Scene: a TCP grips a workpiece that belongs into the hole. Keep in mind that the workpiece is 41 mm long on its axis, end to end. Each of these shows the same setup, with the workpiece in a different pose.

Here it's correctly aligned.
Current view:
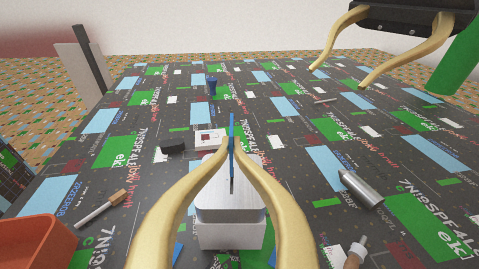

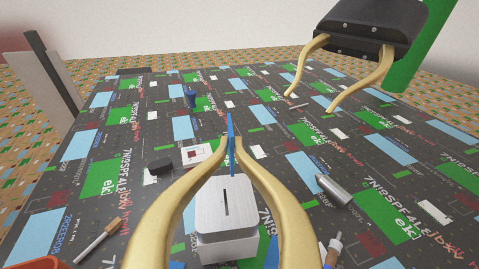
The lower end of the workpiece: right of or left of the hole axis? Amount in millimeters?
5 mm right
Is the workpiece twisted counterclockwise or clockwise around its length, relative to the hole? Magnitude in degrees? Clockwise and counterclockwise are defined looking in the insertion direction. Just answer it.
1.6° clockwise
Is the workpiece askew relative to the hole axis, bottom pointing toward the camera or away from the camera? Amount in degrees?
0.7° toward
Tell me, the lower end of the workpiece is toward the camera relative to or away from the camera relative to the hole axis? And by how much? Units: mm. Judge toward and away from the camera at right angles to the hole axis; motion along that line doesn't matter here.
0 mm
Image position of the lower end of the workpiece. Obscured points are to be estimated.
(230, 162)
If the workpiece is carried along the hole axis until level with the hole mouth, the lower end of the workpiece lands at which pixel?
(231, 201)
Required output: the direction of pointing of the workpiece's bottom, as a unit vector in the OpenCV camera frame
[-0.02, 0.79, 0.61]

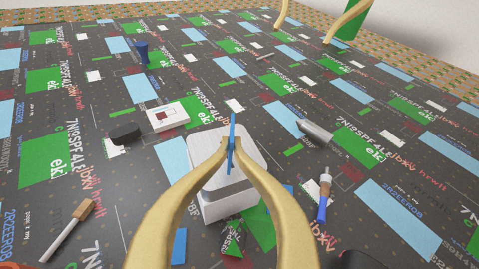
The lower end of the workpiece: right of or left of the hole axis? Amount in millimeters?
2 mm right
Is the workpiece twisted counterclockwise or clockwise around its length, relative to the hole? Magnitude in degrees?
23.2° clockwise
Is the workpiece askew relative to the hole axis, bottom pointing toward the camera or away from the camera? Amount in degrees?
1.2° toward
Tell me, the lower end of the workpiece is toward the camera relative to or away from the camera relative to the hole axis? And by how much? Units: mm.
10 mm toward
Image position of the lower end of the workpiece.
(228, 159)
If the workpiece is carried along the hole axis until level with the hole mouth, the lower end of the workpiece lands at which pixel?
(228, 163)
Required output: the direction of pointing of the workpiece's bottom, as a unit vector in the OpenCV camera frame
[-0.11, 0.69, 0.72]

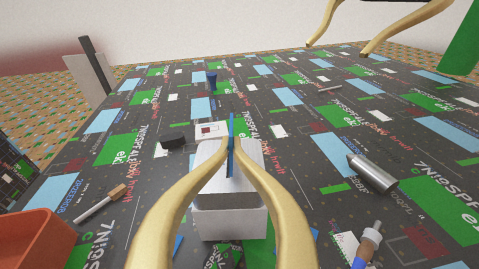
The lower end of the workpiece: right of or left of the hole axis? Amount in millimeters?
3 mm right
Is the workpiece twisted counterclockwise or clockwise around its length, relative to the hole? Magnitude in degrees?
0.0°
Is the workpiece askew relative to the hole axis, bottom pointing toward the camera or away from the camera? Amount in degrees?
1.0° away
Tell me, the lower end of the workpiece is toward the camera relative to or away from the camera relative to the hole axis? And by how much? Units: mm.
2 mm toward
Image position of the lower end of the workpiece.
(231, 162)
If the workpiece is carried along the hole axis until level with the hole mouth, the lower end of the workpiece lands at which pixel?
(231, 165)
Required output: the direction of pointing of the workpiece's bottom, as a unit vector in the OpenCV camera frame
[-0.02, 0.79, 0.61]

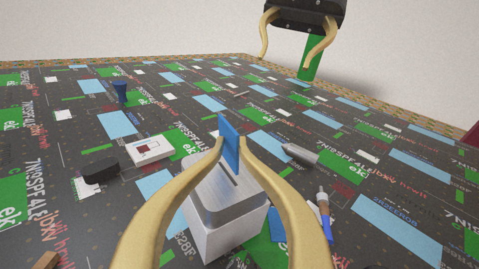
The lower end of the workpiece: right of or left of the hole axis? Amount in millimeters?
0 mm
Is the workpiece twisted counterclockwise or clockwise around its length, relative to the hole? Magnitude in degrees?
3.2° clockwise
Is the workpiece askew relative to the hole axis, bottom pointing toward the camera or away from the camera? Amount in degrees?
4.2° away
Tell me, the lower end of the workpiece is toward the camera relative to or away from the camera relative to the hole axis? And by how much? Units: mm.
3 mm away
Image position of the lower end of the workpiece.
(228, 162)
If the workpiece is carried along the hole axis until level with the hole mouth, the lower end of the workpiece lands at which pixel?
(227, 170)
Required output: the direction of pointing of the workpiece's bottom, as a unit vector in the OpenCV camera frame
[-0.02, 0.79, 0.61]

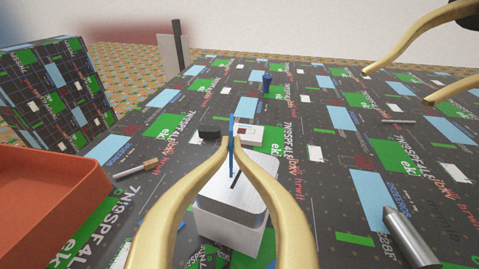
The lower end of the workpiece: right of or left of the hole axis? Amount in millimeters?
6 mm left
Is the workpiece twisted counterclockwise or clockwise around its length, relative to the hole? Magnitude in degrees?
21.6° counterclockwise
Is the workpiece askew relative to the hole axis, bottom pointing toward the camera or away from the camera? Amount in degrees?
9.5° toward
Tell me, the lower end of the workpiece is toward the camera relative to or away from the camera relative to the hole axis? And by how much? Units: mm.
0 mm
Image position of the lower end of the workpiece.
(231, 165)
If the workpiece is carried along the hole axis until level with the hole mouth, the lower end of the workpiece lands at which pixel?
(231, 175)
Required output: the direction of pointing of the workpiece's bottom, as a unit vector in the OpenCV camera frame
[-0.02, 0.88, 0.47]

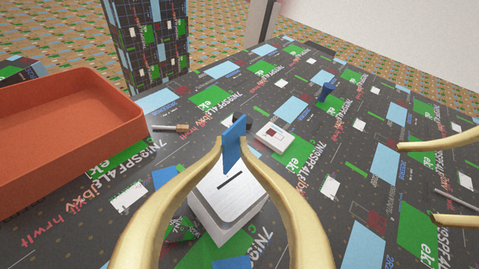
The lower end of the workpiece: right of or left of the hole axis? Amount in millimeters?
0 mm
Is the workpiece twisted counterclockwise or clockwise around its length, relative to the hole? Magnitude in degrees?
16.9° counterclockwise
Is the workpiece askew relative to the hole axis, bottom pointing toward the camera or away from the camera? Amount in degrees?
8.6° toward
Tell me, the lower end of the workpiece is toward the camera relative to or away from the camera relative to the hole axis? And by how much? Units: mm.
0 mm
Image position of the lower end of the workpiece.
(234, 162)
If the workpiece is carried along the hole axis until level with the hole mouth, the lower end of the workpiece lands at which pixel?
(230, 179)
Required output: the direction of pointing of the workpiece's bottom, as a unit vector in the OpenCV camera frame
[-0.02, 0.79, 0.61]

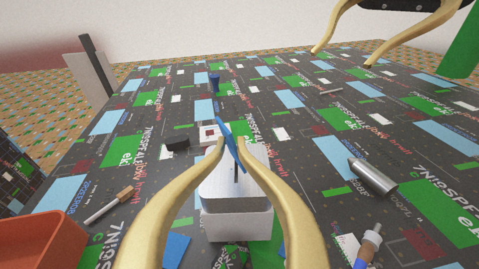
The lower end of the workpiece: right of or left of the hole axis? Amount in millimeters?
2 mm right
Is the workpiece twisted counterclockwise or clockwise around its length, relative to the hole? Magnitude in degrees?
23.8° counterclockwise
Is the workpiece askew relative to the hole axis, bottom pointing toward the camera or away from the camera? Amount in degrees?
1.2° toward
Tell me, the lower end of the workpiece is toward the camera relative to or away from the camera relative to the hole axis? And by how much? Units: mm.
4 mm toward
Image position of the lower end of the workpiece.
(238, 162)
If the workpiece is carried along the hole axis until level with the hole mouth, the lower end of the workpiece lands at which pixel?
(238, 172)
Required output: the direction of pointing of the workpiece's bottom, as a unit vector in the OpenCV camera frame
[0.28, 0.77, 0.58]
